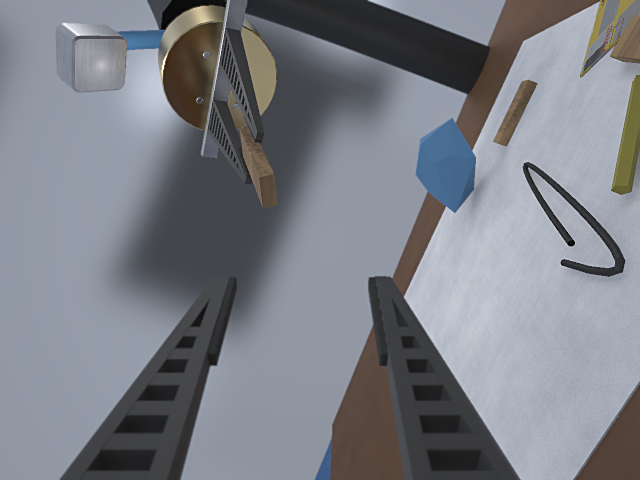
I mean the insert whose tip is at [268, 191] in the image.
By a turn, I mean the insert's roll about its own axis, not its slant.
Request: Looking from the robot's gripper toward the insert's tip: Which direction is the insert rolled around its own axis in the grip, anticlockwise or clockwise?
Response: Clockwise
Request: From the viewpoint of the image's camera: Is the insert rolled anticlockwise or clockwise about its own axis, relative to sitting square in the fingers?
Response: Anticlockwise
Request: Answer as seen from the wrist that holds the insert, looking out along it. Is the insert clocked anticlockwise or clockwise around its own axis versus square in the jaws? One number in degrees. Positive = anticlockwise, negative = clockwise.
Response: -19
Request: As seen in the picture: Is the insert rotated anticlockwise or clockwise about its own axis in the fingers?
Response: Anticlockwise
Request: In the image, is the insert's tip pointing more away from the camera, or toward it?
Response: Toward
